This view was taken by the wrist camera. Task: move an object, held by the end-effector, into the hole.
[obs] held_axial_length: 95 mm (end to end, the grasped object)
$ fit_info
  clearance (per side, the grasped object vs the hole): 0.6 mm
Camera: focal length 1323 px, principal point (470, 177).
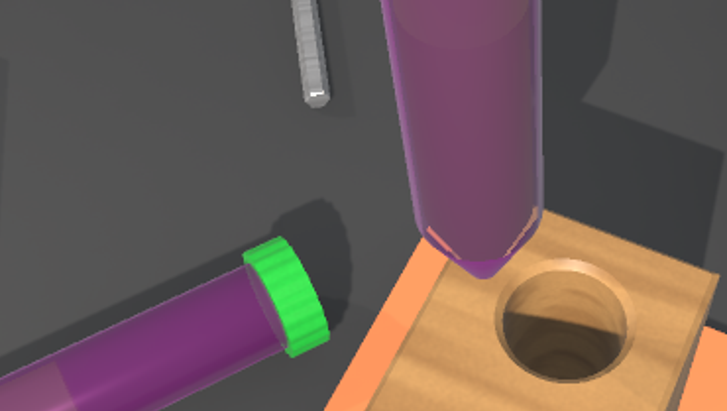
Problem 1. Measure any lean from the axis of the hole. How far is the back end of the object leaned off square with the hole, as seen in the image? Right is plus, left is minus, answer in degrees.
-3°
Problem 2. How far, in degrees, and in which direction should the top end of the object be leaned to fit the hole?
3° to the right
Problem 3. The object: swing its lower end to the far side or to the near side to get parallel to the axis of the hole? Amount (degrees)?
near side, 1°
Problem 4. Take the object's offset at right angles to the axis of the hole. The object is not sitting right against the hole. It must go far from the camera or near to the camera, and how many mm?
Near to the camera, by 2.0 mm.
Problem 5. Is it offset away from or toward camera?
Away
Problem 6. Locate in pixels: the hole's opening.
(565, 319)
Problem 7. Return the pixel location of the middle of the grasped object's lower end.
(483, 266)
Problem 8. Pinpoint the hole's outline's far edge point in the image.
(568, 265)
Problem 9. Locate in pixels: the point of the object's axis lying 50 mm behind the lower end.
(462, 14)
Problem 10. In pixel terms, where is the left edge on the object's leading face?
(468, 265)
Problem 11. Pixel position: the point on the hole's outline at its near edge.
(561, 375)
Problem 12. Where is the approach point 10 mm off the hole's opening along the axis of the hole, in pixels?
(570, 282)
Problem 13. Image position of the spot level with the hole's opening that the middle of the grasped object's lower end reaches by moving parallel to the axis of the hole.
(482, 299)
